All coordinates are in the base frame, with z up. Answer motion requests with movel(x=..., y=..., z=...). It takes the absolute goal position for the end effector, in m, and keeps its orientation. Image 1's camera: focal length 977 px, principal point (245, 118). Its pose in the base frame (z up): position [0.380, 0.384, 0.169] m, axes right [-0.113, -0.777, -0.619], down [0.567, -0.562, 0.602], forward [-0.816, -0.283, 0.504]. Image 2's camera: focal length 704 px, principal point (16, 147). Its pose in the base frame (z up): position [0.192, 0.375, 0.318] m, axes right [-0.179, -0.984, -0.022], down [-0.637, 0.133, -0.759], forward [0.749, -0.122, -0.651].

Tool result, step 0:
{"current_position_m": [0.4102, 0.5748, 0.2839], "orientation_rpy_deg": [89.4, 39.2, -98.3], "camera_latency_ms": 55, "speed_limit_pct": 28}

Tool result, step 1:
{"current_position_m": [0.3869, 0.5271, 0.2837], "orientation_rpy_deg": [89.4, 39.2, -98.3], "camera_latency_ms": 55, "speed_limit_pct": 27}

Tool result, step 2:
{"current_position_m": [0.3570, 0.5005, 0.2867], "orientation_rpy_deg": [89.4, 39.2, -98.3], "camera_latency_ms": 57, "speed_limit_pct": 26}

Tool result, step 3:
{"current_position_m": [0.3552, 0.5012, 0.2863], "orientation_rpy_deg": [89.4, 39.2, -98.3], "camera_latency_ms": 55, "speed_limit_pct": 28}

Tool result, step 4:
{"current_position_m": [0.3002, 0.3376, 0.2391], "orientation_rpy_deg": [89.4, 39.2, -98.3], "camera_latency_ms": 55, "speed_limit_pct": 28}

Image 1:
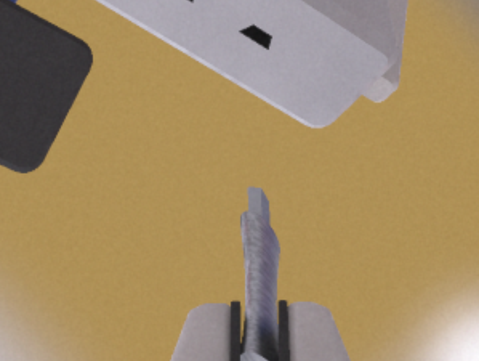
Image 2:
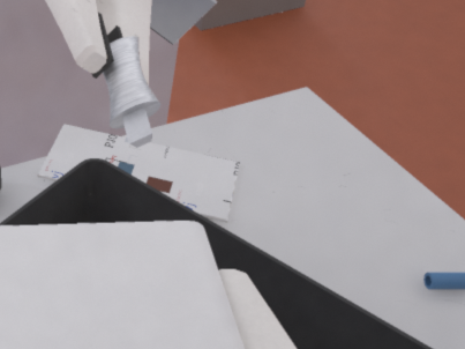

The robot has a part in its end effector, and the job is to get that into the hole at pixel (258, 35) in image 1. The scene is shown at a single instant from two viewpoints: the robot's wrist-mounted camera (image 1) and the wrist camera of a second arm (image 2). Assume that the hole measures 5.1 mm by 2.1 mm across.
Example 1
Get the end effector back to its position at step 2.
movel(x=0.3570, y=0.5005, z=0.2867)

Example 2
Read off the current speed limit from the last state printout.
28%

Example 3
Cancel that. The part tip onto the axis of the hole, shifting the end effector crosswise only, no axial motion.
movel(x=0.3016, y=0.3482, z=0.2258)
